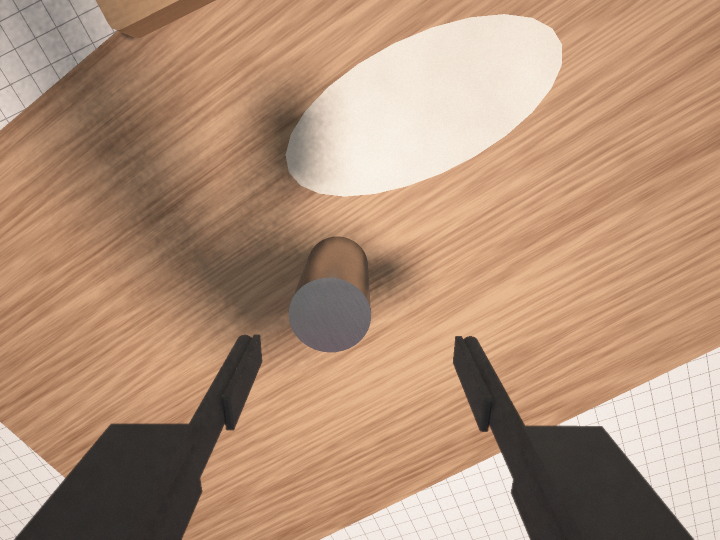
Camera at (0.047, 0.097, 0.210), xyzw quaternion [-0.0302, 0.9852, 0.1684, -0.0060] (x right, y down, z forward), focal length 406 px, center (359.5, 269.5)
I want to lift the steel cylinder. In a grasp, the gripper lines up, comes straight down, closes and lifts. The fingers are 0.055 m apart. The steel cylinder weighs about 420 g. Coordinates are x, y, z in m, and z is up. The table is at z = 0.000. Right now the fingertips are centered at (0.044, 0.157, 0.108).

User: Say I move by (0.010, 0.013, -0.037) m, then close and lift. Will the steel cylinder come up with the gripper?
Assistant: No.

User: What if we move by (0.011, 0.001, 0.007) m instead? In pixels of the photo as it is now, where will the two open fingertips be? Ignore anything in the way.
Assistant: (216, 362) and (420, 363)

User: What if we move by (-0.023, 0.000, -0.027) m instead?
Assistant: (345, 311) and (501, 312)

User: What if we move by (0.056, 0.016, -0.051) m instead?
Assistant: (155, 312) and (287, 312)

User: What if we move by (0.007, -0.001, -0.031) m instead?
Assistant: (261, 299) and (416, 300)

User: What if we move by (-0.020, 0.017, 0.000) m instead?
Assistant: (328, 400) and (511, 401)

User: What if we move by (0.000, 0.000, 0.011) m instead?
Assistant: (251, 370) and (463, 371)
